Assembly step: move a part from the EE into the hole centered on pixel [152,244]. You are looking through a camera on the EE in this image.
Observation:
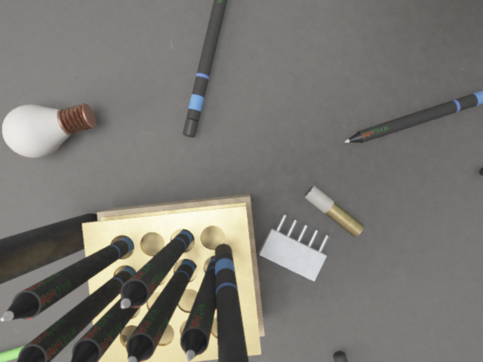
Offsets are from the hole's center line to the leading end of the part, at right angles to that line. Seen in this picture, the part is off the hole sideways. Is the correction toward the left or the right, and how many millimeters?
Toward the left, 38.7 mm
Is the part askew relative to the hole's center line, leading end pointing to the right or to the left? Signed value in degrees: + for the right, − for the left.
-5
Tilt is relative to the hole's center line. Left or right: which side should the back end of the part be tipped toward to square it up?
Left
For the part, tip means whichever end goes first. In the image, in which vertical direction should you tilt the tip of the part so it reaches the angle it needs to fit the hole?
Down
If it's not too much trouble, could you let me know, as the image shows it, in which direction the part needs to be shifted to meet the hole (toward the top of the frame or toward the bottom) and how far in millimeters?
Toward the top of the frame, 1.2 mm
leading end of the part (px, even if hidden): (223, 251)
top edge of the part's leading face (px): (223, 244)
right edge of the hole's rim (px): (164, 244)
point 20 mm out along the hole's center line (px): (141, 252)
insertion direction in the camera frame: [-0.01, -0.01, 1.00]
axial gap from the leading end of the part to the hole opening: 0.0124 m
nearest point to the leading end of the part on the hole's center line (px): (146, 248)
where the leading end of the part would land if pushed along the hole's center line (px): (224, 246)
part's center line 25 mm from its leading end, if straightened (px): (220, 263)
